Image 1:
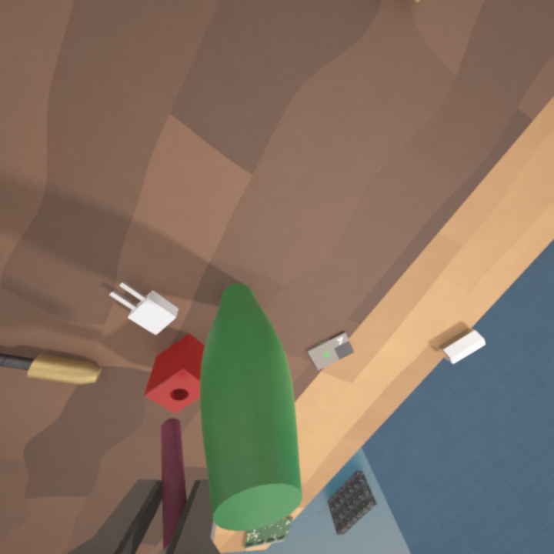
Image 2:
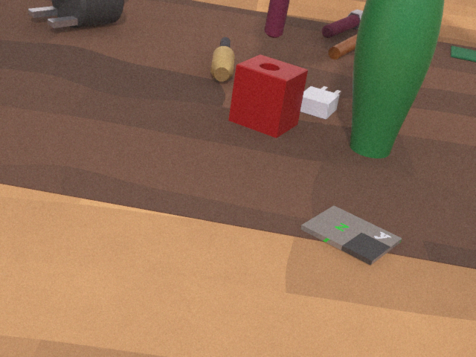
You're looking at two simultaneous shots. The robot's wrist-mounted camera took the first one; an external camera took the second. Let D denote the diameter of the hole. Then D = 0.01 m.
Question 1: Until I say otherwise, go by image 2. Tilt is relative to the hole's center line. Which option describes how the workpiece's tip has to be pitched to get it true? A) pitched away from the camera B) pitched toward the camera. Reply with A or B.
B

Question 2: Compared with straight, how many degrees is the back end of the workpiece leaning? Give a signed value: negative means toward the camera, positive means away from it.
-13°

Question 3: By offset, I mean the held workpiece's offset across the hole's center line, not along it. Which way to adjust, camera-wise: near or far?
Near.

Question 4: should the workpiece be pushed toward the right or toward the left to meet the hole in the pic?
toward the right

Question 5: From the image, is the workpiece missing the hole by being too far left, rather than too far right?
Yes
